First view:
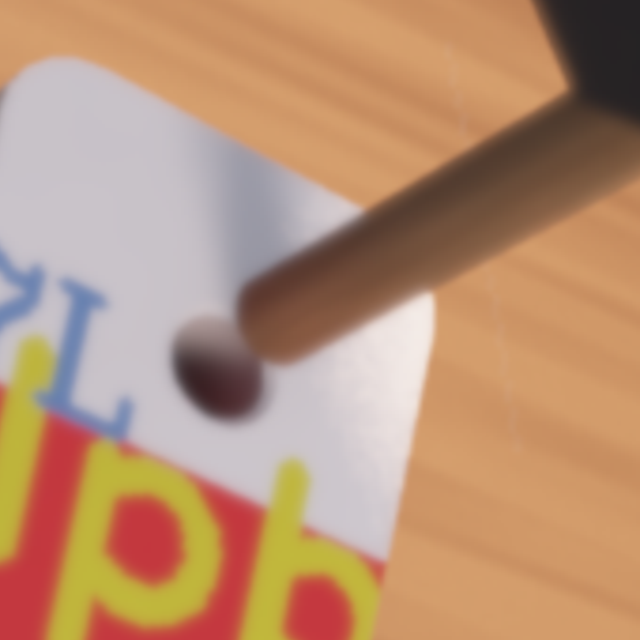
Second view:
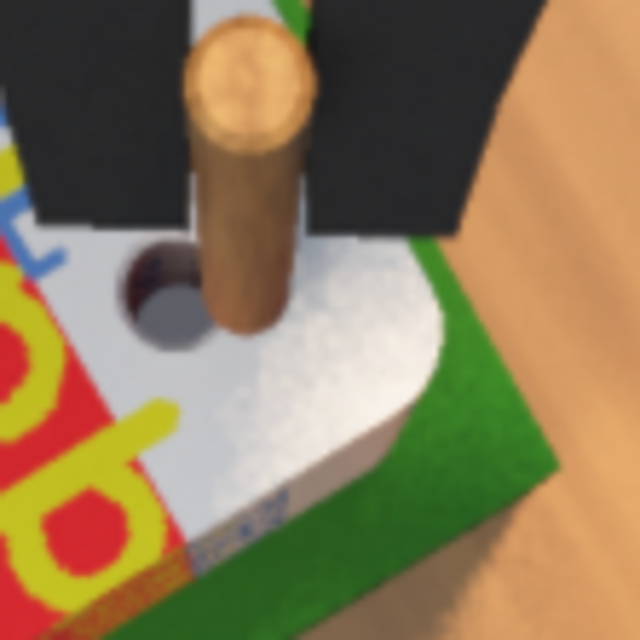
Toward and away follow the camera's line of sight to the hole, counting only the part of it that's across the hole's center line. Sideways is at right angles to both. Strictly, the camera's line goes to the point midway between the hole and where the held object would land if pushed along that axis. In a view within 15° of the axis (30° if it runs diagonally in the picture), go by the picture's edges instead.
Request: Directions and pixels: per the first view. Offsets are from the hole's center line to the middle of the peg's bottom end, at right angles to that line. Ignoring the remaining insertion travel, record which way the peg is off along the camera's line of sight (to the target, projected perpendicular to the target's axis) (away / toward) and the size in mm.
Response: Away, 3.2 mm
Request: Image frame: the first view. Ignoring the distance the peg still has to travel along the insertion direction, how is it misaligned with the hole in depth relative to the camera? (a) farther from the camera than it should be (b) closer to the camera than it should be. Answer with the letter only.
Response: a
